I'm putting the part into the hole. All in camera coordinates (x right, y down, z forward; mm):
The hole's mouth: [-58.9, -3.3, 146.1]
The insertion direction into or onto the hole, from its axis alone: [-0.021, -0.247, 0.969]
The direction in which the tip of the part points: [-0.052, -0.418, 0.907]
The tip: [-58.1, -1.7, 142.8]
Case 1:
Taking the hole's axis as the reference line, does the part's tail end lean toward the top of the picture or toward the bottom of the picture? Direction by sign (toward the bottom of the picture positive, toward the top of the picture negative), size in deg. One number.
10
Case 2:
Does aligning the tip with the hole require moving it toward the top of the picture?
Yes
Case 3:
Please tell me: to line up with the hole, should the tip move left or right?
Left
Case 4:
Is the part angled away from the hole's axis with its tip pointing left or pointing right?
Left
